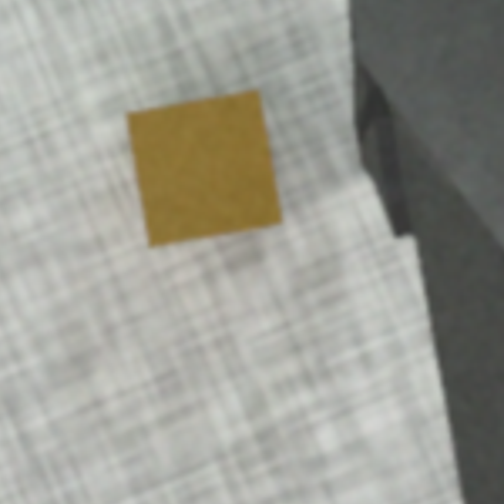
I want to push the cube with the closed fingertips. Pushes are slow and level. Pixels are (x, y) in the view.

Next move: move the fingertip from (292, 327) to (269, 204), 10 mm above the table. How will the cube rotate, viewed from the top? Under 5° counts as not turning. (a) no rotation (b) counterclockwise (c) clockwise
b
